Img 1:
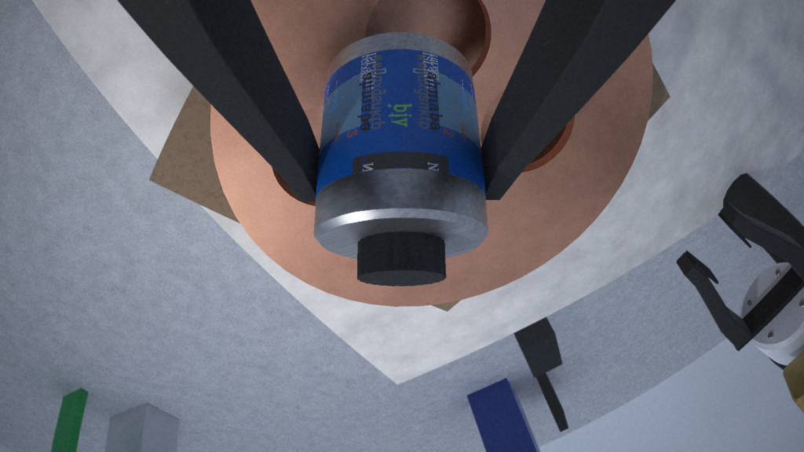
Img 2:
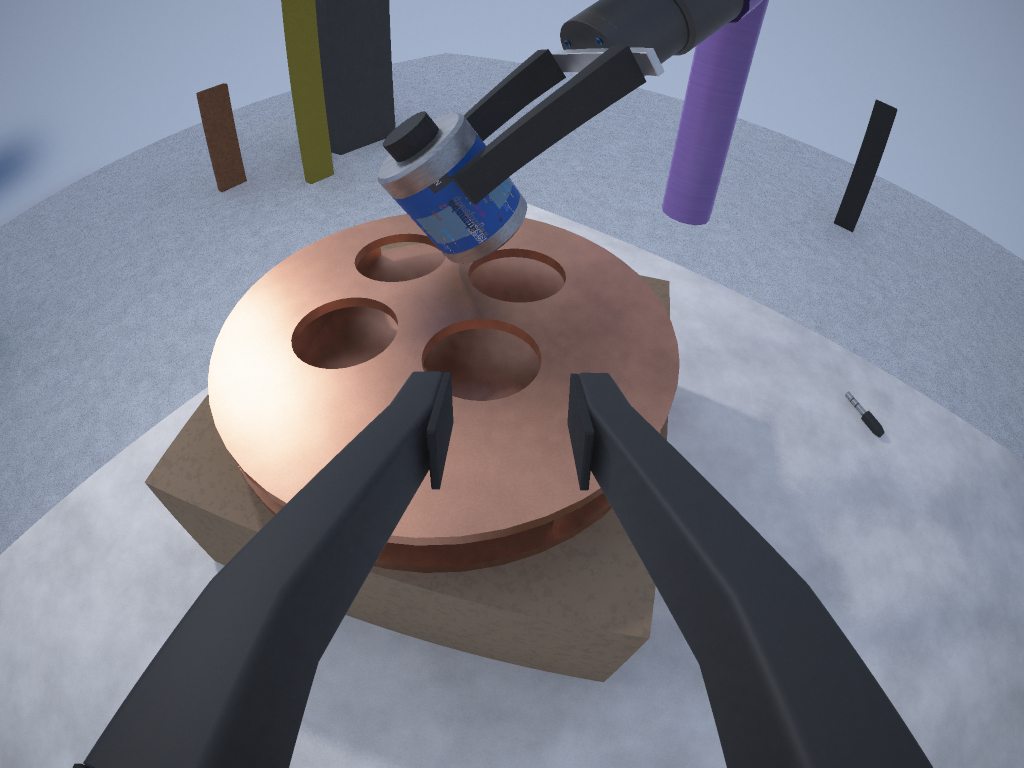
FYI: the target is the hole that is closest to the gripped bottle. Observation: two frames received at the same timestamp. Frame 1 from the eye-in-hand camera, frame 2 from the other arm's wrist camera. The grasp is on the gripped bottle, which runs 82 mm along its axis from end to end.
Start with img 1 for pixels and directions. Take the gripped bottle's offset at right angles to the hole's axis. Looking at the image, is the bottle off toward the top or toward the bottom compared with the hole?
It's off toward the bottom of the image.
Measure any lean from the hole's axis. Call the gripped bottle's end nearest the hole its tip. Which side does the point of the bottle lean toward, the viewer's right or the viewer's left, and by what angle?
The viewer's right, 10°
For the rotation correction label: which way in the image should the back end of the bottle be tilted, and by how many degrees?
Right, 10°
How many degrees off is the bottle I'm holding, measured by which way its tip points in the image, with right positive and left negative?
10°
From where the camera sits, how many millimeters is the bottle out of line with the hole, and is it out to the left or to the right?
20 mm, to the left
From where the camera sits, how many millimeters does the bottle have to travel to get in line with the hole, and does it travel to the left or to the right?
20 mm, to the right
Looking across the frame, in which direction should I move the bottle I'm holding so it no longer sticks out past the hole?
To the right.
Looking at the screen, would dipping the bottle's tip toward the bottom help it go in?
Yes
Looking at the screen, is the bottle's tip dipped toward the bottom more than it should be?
No
